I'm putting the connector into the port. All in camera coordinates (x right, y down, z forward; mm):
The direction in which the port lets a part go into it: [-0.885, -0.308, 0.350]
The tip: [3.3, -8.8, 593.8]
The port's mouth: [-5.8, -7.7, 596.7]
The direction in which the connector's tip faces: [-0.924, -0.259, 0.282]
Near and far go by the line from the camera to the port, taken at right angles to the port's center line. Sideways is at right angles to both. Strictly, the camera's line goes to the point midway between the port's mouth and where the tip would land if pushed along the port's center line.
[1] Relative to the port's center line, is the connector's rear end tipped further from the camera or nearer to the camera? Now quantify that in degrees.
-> 4 degrees further
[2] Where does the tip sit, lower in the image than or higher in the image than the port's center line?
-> higher
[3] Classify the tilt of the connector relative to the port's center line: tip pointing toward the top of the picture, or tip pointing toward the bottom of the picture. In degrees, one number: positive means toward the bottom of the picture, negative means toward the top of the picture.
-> 3
